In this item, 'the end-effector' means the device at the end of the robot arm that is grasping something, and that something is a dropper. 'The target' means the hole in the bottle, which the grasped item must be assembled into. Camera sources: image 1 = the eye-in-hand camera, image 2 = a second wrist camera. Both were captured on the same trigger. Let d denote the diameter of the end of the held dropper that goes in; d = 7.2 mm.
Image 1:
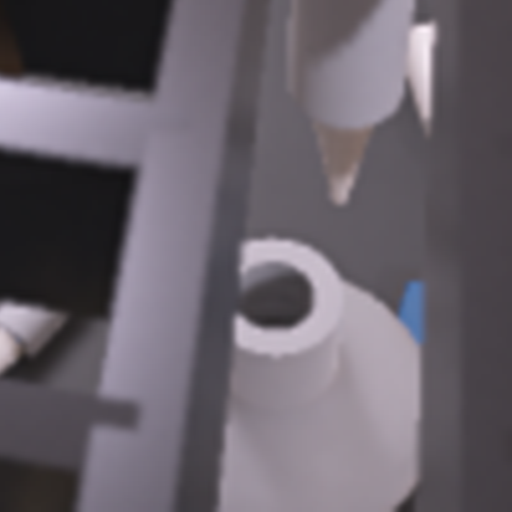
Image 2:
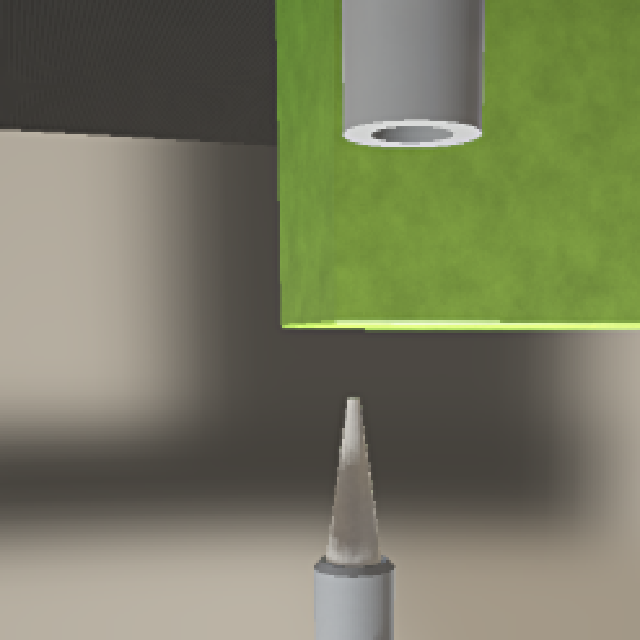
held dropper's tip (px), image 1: (339, 197)
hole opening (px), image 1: (274, 295)
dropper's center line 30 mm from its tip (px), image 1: (350, 31)
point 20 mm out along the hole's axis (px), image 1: (272, 229)
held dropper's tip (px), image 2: (353, 398)
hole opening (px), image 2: (412, 134)
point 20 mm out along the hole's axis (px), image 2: (410, 308)
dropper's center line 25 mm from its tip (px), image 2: (354, 589)
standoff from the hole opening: 30.9 mm
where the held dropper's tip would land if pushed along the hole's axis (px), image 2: (353, 133)
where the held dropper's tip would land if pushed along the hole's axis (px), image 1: (331, 306)

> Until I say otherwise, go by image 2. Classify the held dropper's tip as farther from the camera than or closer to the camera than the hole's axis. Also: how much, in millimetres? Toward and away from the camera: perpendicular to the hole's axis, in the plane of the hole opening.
closer, 0.9 mm

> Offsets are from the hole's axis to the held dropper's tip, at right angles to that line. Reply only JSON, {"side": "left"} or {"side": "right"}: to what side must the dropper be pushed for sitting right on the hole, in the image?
{"side": "right"}

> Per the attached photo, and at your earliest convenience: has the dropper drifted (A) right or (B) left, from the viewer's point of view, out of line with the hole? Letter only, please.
B

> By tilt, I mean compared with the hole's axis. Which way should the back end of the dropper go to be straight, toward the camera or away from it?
Toward the camera, by 4°.

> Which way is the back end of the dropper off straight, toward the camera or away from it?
Away from the camera, by 4°.

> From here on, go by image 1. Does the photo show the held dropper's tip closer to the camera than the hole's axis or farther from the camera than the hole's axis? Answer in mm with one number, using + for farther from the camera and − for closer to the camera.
-1.1

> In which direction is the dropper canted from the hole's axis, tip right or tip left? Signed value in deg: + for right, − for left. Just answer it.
0

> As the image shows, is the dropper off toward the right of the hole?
Yes

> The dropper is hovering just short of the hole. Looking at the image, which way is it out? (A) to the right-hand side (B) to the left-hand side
A
